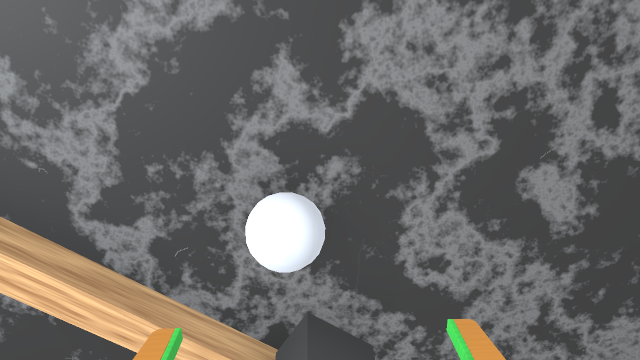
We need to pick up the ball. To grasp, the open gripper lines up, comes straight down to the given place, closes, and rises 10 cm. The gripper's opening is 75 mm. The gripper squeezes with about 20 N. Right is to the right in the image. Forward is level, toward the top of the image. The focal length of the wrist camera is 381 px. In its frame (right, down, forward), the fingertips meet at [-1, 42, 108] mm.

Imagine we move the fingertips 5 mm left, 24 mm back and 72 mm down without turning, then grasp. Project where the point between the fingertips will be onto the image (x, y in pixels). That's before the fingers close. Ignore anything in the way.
[302, 263]

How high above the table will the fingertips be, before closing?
25 mm

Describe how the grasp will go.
It slips out as the fingers close.

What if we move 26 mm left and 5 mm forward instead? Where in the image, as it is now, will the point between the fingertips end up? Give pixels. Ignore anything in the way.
[220, 316]
